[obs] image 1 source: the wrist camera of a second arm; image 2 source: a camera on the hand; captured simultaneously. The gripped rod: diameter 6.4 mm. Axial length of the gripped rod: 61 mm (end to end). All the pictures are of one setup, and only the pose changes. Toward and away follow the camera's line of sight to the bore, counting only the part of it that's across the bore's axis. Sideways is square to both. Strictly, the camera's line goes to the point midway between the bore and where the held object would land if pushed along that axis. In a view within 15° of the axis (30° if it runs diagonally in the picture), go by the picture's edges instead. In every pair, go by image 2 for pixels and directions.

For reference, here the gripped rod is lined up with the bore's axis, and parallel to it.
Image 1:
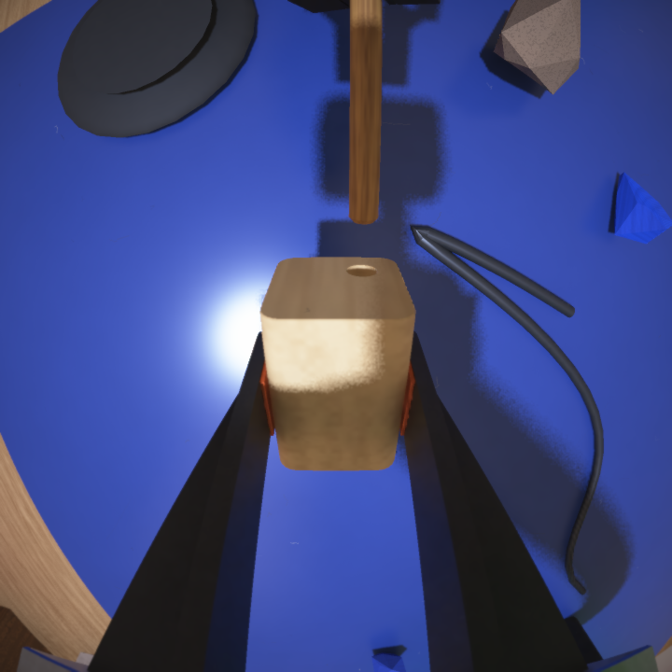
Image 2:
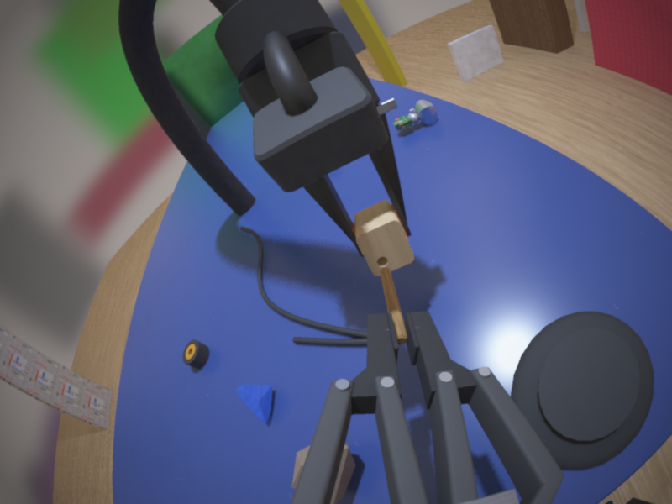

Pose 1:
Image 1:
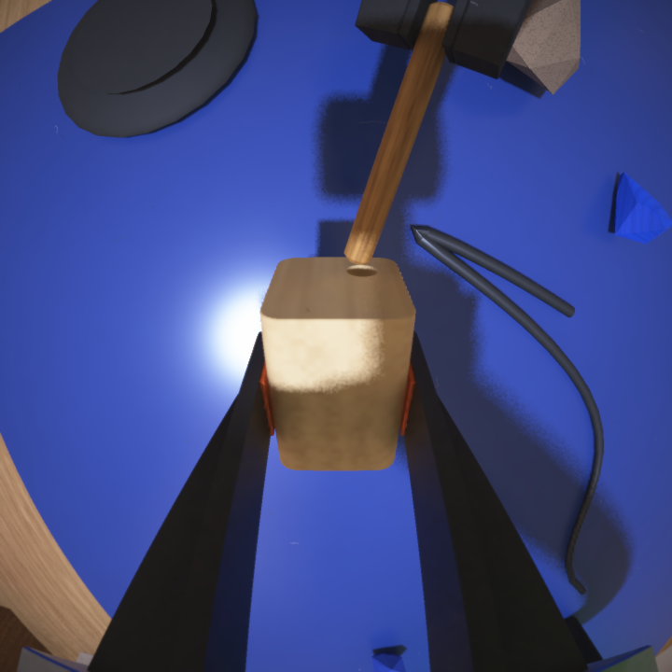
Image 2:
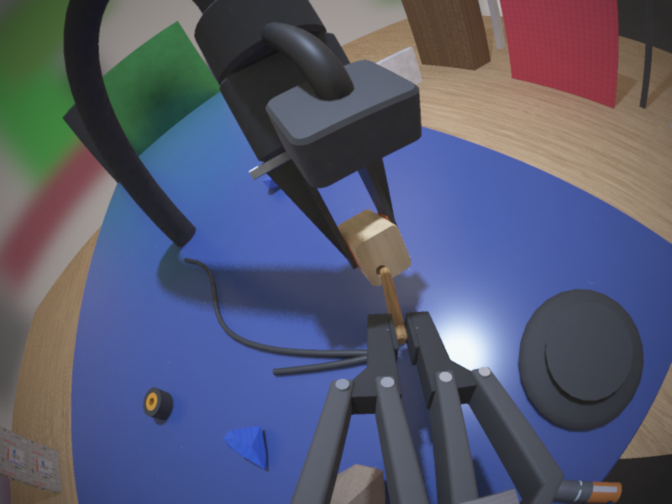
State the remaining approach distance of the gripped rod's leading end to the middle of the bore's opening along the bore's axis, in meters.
0.0024 m

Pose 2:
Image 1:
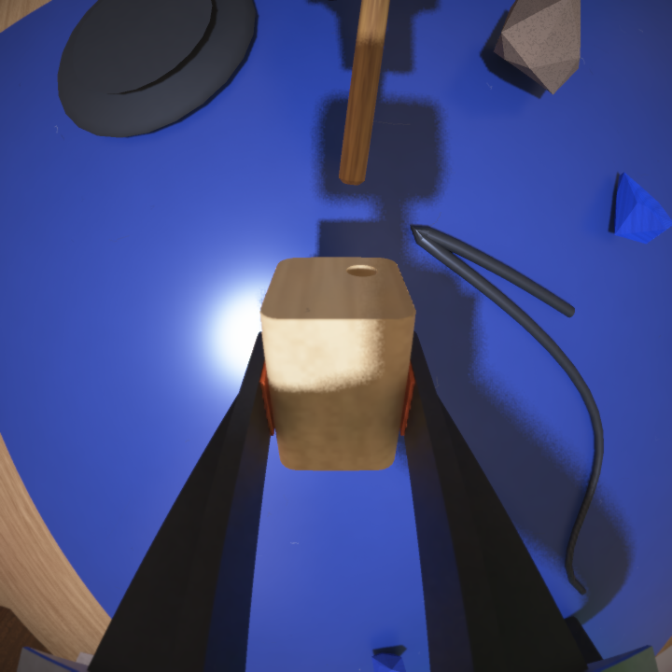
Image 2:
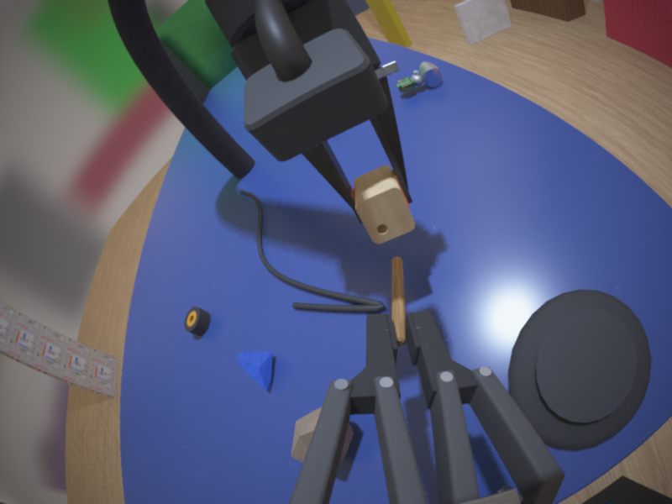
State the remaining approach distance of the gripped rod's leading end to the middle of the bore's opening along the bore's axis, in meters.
0.0184 m

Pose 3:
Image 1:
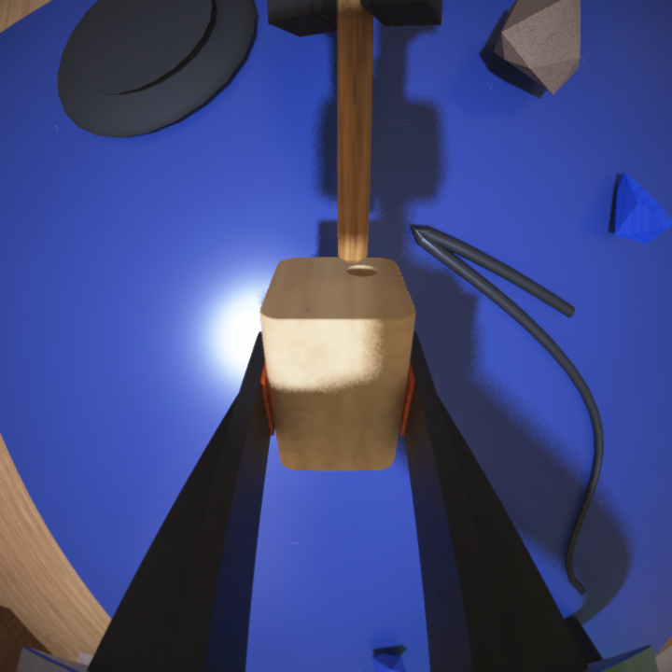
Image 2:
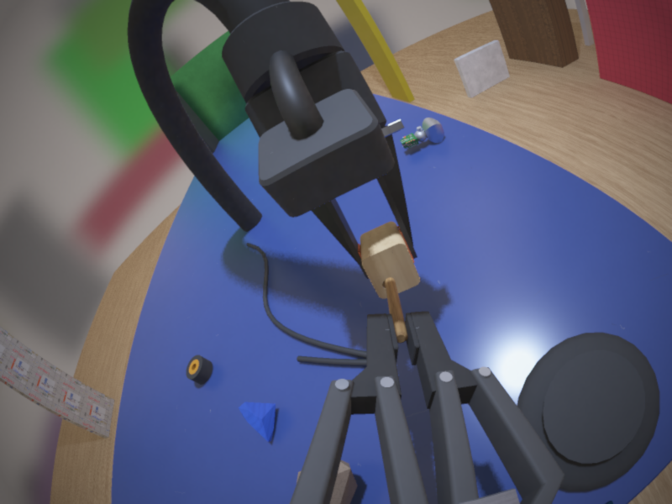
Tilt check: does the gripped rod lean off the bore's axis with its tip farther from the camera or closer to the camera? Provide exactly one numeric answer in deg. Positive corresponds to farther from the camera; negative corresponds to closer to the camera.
+6
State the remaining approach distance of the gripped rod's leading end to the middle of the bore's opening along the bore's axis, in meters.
0.0042 m

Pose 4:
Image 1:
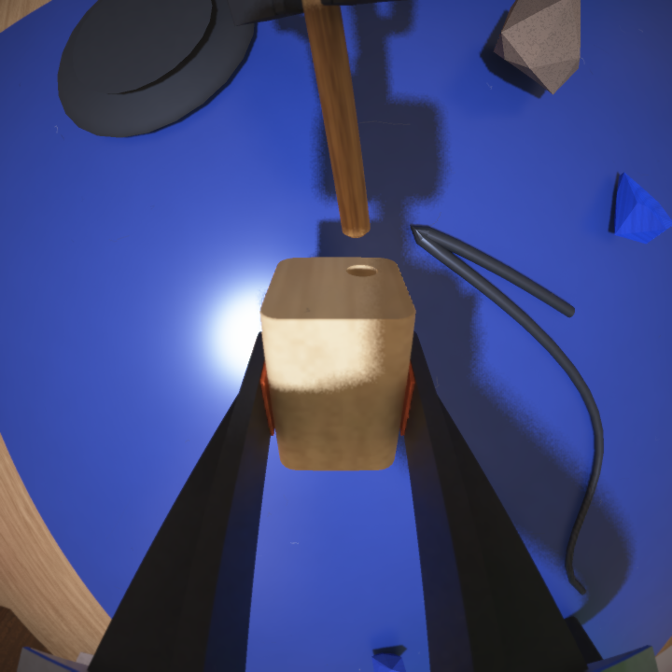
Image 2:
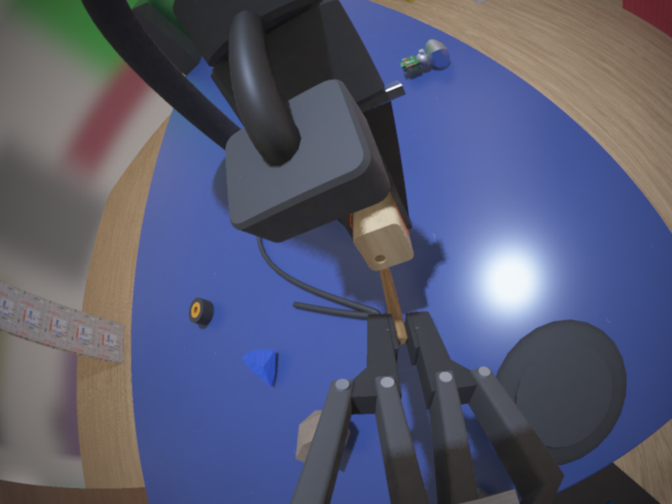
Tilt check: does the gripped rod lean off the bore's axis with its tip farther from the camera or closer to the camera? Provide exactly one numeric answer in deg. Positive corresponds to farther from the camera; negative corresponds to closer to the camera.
+17
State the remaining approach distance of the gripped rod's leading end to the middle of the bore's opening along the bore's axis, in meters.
0.0083 m
